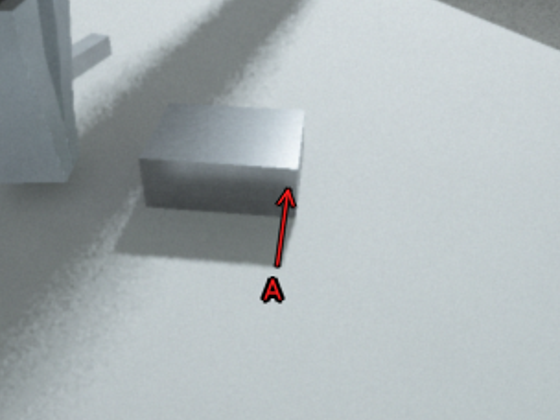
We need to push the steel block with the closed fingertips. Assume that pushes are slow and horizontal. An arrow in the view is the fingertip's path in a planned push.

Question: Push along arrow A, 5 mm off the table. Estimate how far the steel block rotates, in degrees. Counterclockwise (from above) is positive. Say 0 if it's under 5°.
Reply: 25
